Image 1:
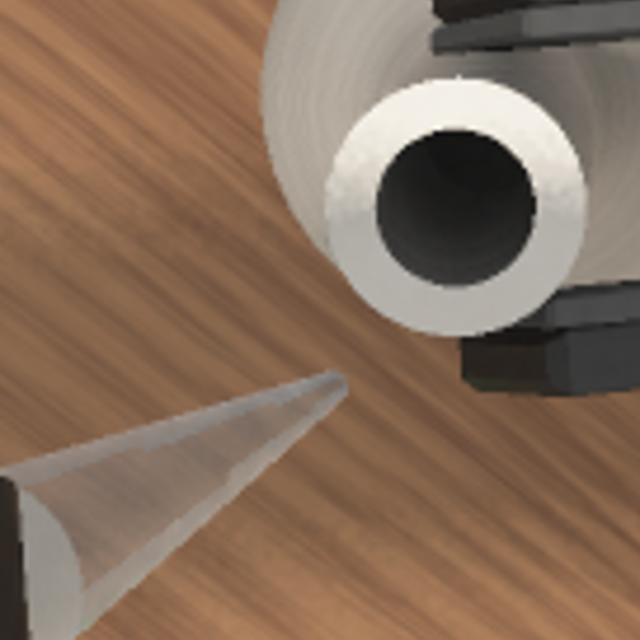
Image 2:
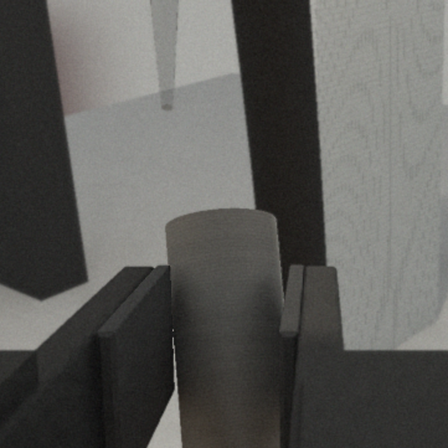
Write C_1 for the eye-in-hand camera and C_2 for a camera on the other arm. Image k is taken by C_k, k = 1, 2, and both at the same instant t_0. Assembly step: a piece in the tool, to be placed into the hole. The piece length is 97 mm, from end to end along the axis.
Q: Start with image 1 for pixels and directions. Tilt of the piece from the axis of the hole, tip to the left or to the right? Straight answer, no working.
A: right

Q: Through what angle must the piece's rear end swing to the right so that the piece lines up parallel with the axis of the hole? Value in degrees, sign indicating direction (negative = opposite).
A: +11.9
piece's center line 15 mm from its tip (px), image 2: [165, 27]
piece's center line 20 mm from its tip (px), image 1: [222, 448]
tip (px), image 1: [333, 386]
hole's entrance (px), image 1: [455, 208]
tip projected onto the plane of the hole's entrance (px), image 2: [177, 240]
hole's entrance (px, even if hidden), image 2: [220, 224]

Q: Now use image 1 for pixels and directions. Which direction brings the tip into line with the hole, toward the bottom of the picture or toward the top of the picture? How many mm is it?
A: 8 mm up
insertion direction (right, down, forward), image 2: [0.10, 0.98, -0.17]
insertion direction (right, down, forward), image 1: [0.16, -0.21, 0.96]
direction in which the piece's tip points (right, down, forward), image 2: [0.08, 0.93, -0.37]
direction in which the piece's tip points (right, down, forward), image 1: [0.36, -0.21, 0.91]
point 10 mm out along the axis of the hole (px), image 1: [447, 227]
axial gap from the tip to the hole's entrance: 21 mm

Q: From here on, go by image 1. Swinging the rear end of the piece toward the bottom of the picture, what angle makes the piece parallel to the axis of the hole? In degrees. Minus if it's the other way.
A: -0.4

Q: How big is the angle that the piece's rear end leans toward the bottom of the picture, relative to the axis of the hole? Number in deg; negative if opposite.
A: +0.4
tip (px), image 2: [167, 107]
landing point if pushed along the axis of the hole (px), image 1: [360, 331]
